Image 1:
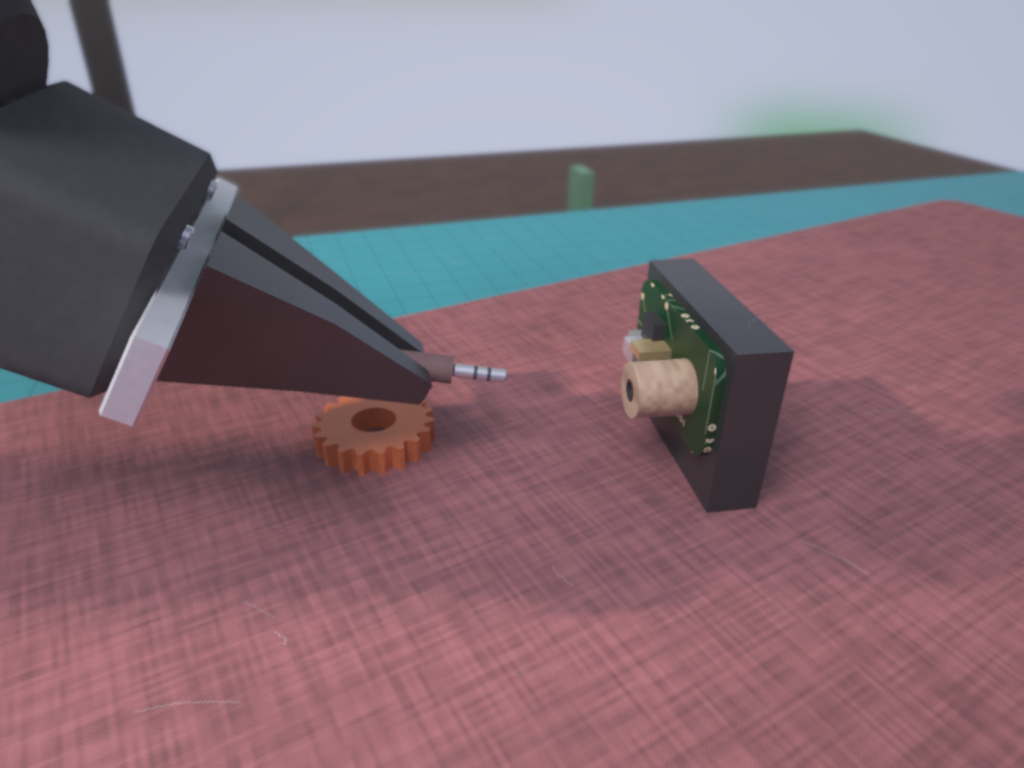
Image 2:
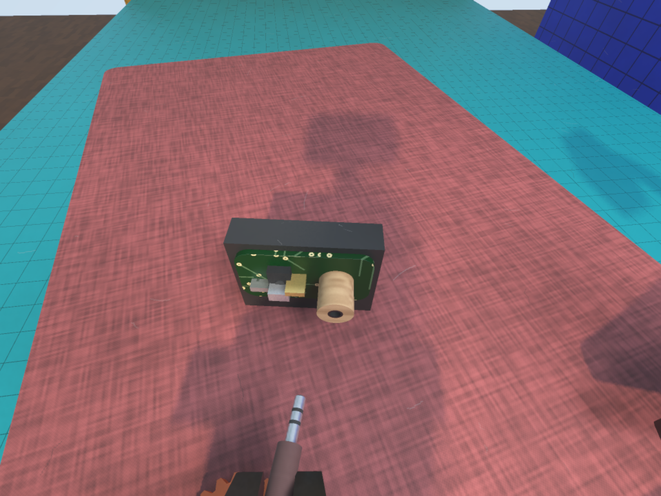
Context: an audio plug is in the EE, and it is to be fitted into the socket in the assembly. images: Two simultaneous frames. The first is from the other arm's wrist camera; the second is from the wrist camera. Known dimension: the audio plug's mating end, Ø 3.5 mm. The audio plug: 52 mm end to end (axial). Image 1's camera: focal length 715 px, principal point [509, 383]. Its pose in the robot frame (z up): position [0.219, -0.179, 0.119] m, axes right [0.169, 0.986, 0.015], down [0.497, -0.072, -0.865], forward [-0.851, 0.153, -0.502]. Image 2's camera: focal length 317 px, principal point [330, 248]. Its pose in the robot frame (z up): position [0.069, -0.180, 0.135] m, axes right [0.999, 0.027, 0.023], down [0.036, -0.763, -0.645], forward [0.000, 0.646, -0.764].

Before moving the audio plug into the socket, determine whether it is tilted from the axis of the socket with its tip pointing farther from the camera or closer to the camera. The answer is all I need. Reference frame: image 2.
Farther
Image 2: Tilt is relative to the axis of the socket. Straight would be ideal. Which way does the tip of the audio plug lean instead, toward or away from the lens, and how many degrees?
Away from the lens, 8°
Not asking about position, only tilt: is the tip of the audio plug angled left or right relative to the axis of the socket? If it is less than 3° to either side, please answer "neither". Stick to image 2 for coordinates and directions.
Right
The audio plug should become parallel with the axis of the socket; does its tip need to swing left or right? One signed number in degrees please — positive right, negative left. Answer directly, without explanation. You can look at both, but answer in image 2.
-7
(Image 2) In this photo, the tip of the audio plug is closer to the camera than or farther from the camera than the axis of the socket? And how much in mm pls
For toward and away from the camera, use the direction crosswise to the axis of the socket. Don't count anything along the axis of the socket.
0 mm
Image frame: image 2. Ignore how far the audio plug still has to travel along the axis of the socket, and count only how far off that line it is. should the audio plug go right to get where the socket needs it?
yes
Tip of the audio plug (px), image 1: [506, 376]
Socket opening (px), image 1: [629, 390]
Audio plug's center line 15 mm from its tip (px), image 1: [448, 369]
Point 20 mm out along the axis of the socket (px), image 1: [552, 396]
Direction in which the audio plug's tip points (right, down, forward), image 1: [0.99, 0.12, 0.12]
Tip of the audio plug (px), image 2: [300, 396]
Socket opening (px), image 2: [335, 314]
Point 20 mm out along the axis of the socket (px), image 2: [333, 367]
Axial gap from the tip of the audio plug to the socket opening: 30 mm
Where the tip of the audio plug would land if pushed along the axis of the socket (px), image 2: [308, 312]
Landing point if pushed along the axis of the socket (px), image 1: [618, 368]
